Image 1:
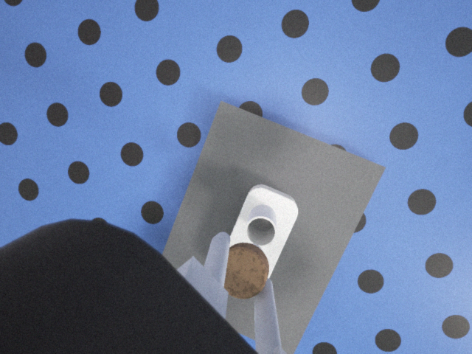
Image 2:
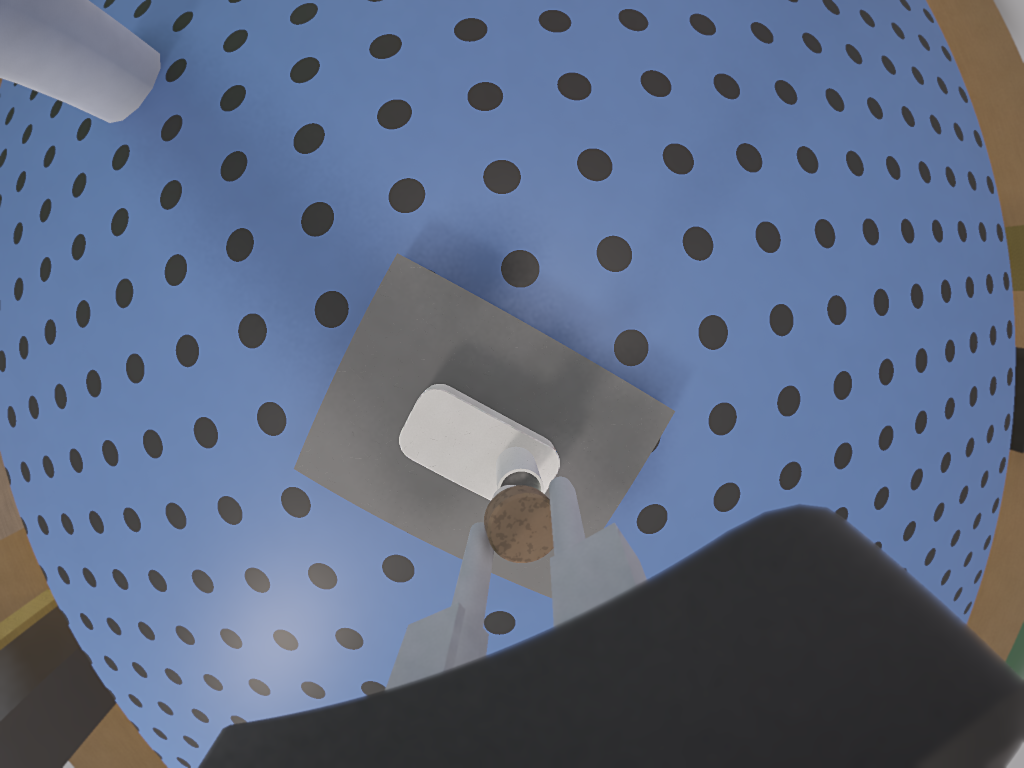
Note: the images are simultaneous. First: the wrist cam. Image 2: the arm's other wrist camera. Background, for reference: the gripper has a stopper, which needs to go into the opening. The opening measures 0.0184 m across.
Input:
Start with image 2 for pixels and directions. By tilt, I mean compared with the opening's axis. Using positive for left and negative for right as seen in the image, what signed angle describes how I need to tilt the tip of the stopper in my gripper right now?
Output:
-8°
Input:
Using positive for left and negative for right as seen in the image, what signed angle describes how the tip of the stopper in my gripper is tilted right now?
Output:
8°
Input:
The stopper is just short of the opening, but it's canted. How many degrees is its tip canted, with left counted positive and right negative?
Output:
+8°
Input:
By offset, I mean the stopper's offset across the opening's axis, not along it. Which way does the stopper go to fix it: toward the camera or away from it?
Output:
Away from the camera, 6 mm.
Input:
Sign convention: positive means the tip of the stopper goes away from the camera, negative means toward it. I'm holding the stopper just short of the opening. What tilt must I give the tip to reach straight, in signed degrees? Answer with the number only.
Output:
-4
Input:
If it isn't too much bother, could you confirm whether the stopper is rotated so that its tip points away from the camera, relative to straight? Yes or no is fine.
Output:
Yes
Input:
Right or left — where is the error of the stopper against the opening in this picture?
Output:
Left
